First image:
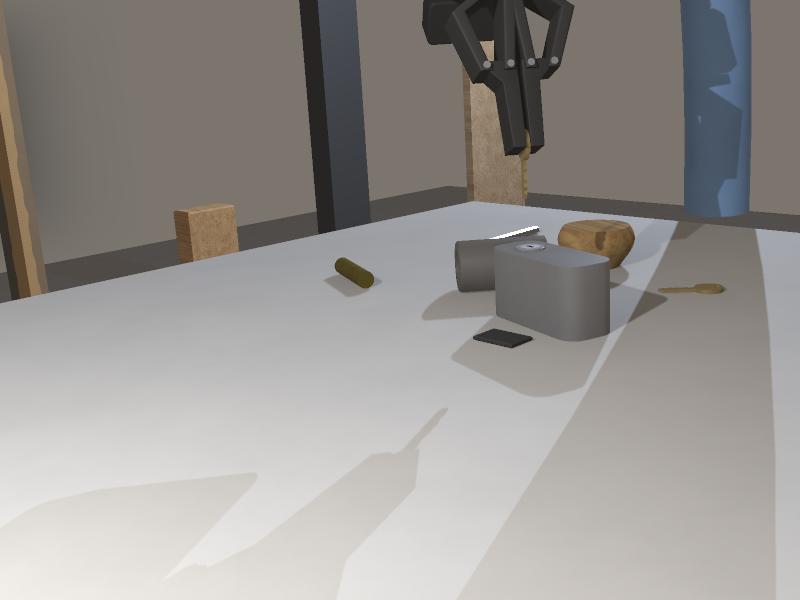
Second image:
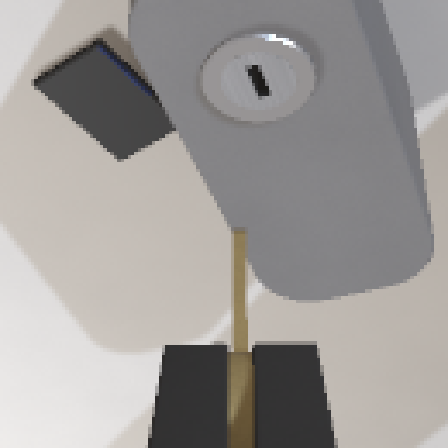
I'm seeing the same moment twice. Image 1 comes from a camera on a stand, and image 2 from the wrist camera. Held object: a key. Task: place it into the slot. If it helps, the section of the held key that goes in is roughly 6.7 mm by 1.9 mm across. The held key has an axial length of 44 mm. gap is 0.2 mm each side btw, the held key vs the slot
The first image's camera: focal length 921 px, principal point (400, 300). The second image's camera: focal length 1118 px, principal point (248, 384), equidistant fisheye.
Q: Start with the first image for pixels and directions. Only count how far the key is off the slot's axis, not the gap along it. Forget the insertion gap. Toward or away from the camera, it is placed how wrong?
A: Too much toward the camera
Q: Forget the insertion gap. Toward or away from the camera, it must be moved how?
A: Away from the camera
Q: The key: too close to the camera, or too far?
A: Too close
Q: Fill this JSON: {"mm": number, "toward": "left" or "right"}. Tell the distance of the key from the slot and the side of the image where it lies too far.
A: {"mm": 2.6, "toward": "left"}
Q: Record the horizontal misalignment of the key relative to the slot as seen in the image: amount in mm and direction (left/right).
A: 2.6 mm left
